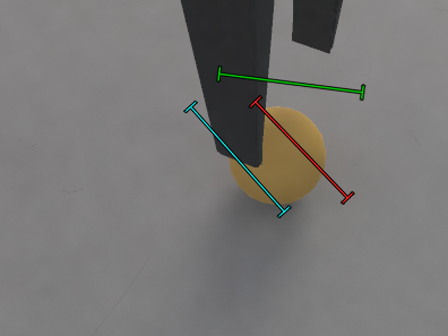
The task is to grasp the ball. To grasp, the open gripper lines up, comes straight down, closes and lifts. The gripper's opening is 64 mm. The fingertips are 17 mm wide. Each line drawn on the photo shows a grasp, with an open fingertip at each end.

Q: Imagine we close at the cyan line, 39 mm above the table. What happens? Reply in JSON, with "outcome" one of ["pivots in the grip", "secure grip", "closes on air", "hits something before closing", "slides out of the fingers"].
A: {"outcome": "closes on air"}
